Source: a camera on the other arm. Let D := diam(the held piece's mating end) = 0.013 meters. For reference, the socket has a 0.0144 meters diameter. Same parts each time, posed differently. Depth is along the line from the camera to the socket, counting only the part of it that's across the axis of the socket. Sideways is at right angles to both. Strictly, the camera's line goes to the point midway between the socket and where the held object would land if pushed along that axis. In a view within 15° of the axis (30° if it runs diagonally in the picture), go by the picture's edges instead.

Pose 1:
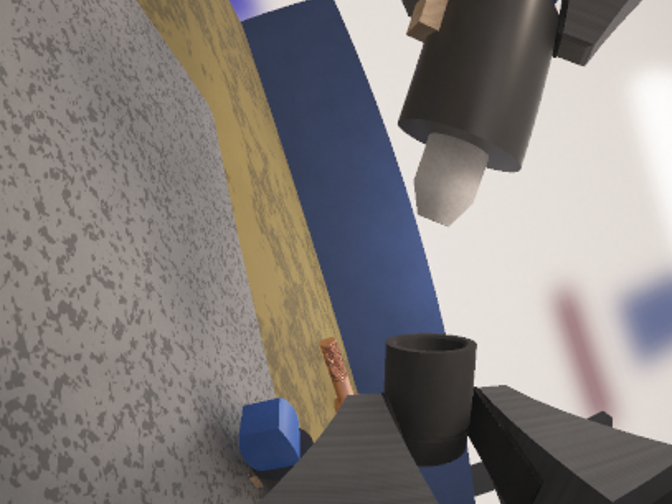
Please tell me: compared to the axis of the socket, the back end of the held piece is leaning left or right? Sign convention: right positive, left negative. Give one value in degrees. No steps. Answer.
21.8
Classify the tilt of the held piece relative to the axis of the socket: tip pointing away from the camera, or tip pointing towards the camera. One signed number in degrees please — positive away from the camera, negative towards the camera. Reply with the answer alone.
3.7
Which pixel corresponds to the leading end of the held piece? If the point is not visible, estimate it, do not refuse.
(432, 220)
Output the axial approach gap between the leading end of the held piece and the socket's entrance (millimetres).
24.6

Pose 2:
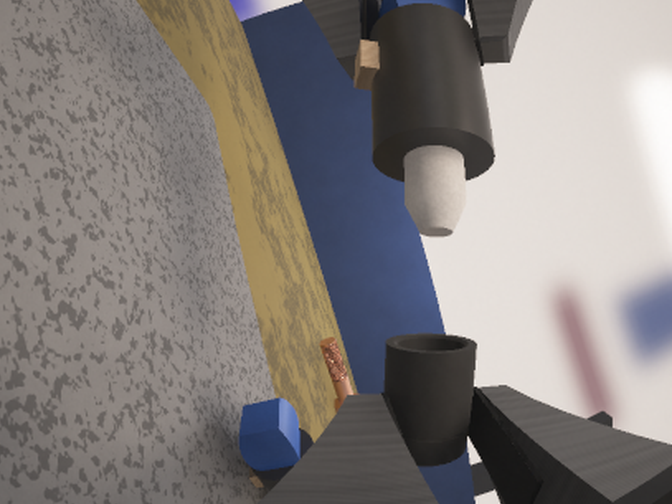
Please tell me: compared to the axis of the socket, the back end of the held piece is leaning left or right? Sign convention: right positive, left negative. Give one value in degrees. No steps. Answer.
0.0
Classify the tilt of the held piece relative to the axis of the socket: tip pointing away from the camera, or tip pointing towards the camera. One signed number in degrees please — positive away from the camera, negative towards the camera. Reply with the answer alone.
-14.2
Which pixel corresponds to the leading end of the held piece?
(436, 232)
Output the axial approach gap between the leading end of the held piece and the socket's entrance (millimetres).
22.3

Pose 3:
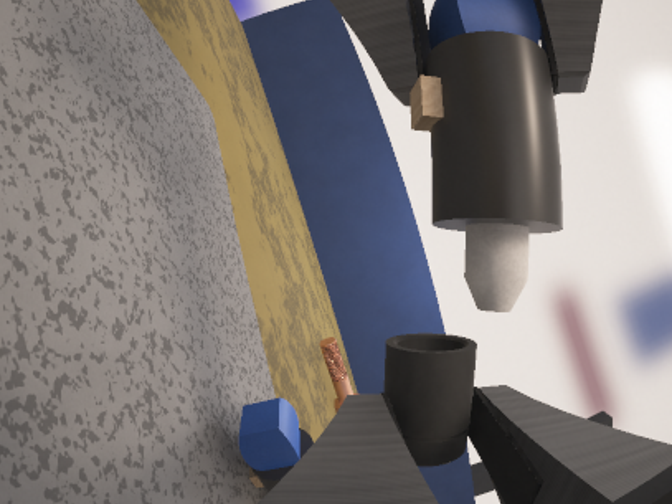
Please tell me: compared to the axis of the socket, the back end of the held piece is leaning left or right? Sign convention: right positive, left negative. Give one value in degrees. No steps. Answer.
1.9
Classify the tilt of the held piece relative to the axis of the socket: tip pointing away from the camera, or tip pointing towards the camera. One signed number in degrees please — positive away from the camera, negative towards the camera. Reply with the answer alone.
-2.1
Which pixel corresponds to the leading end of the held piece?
(494, 310)
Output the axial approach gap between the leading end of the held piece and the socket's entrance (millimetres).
7.0

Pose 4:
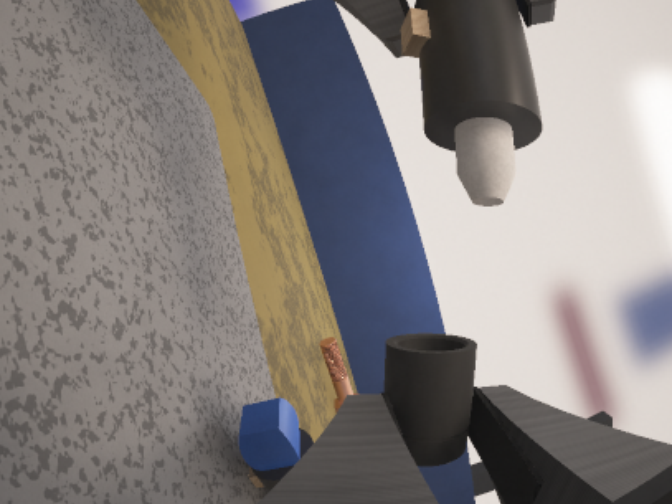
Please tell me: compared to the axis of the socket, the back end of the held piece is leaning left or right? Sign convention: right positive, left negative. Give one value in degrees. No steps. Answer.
0.9
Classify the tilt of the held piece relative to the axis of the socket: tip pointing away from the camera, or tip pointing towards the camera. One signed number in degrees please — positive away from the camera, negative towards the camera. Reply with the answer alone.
-8.7
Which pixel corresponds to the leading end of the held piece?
(487, 201)
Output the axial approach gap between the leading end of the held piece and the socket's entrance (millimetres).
28.8

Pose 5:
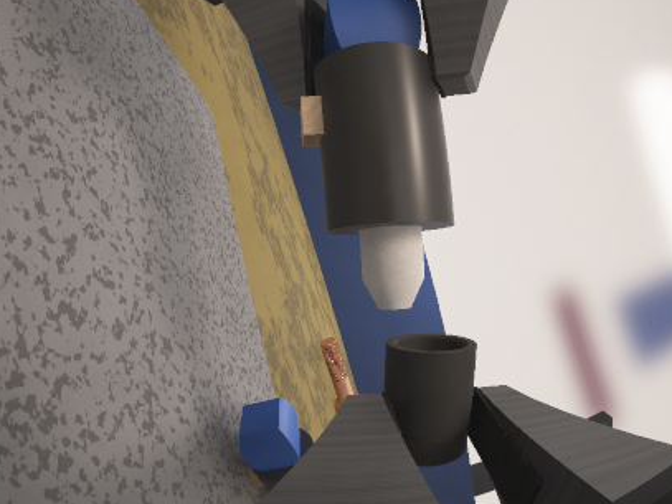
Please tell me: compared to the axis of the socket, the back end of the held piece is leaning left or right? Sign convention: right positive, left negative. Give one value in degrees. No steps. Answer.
-3.3
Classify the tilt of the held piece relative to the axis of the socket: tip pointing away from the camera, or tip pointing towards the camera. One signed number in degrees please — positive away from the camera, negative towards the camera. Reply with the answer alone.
-0.8
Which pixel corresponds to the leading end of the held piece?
(394, 307)
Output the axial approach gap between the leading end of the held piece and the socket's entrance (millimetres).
6.8

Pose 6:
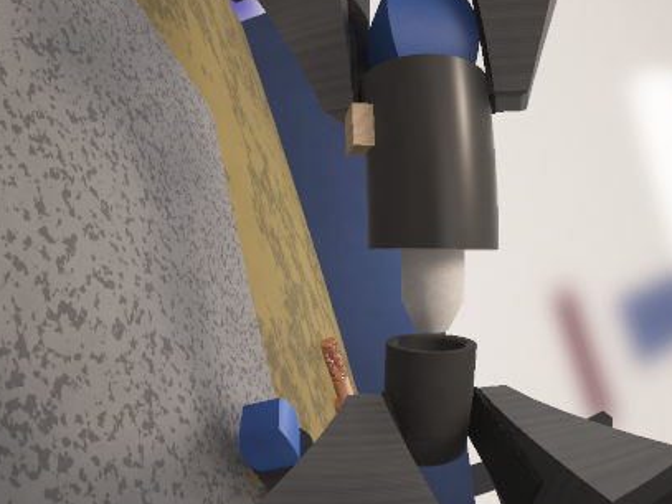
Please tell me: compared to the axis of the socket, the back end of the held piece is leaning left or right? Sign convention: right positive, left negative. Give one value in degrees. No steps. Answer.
0.0
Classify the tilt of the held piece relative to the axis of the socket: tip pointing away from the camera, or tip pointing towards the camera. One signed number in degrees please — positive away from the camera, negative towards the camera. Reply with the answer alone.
0.0
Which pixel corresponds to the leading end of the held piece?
(431, 329)
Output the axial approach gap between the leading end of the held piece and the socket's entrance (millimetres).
2.6

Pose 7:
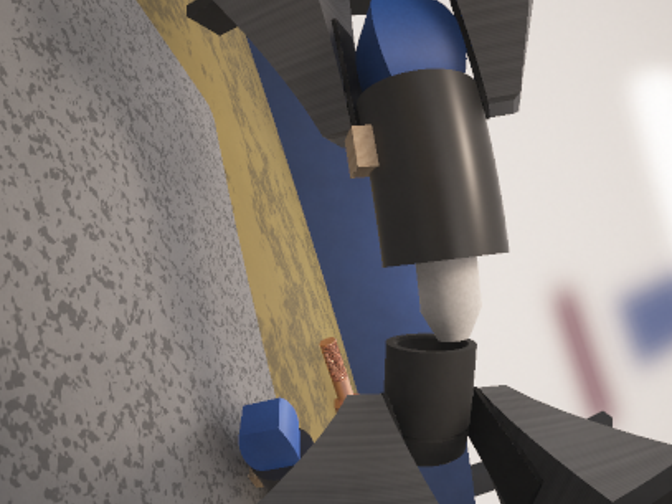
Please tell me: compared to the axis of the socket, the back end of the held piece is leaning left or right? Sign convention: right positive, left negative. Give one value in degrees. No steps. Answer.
-7.2
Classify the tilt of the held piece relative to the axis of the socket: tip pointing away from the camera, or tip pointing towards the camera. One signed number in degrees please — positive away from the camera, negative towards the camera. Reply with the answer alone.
-0.6
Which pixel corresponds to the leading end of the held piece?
(453, 338)
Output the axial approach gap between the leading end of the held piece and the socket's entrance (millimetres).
0.6
